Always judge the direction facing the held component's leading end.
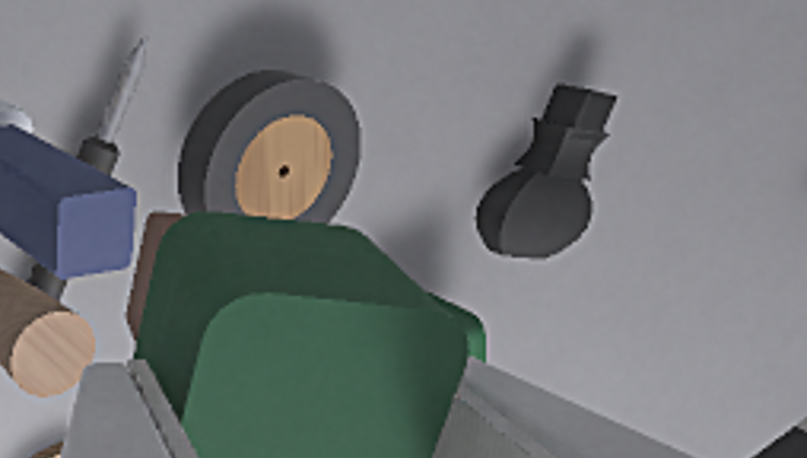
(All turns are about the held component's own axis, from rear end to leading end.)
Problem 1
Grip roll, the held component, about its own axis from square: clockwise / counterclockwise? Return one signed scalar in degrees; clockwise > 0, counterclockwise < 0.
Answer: -8
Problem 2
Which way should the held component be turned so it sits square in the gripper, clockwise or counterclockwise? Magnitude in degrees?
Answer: 8° clockwise
